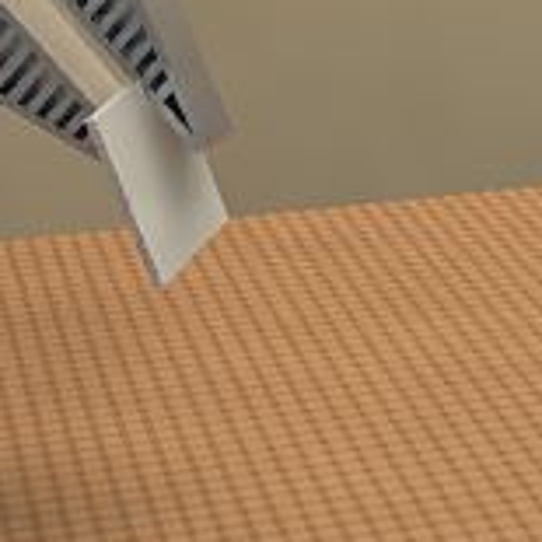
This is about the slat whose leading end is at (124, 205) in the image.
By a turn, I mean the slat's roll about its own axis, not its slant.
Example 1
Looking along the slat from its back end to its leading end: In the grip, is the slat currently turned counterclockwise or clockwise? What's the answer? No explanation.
counterclockwise
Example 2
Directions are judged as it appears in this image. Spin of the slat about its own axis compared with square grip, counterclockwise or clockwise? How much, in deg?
29° clockwise
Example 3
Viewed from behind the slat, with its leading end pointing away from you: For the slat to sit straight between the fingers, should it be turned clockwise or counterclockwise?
clockwise
